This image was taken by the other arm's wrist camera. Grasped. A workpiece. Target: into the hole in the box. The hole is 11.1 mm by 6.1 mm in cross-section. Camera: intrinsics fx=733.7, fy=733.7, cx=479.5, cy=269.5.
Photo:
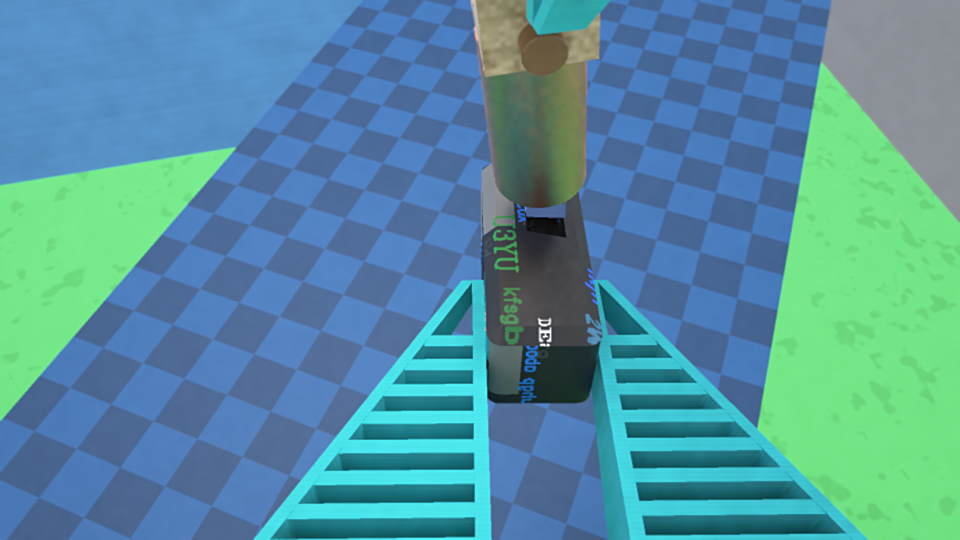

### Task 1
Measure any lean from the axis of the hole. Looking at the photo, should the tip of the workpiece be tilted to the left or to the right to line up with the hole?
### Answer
To the left.
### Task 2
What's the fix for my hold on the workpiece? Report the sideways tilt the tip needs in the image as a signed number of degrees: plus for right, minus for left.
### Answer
-6°
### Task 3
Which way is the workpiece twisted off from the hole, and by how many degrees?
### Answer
Counterclockwise, 5°
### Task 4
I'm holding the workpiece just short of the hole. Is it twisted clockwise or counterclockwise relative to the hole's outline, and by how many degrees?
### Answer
Counterclockwise, 5 degrees.
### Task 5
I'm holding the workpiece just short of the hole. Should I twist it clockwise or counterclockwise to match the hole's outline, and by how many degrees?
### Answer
Clockwise, 5 degrees.
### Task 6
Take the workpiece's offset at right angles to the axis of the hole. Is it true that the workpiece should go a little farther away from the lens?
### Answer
No
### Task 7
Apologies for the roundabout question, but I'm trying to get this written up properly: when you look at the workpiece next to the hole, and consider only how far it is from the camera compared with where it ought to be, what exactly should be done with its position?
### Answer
Move it closer to the camera
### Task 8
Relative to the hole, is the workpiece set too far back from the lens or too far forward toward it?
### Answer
Too far back from the lens, 1.7 mm.
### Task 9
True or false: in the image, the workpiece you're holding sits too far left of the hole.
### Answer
True
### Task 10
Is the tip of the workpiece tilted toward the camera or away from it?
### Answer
away
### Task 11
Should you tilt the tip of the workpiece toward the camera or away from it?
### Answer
toward
